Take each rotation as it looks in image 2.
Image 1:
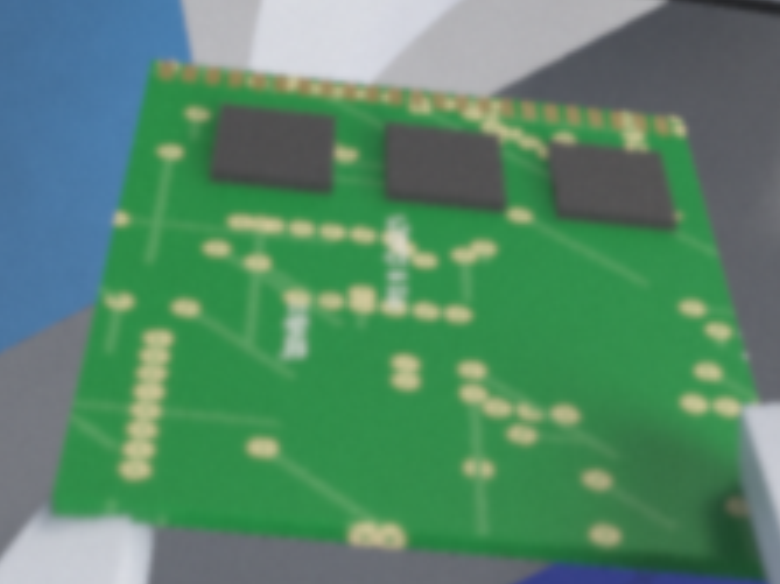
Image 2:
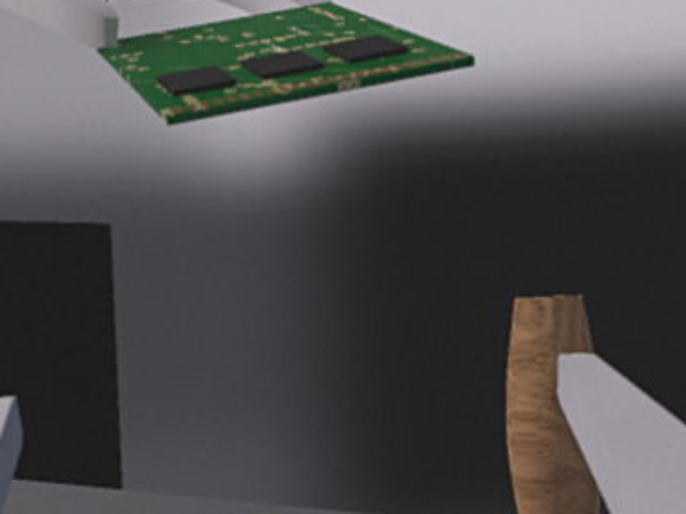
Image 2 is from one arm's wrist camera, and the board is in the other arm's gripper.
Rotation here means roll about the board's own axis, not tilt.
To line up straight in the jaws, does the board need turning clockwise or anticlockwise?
clockwise
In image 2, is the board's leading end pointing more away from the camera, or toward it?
toward
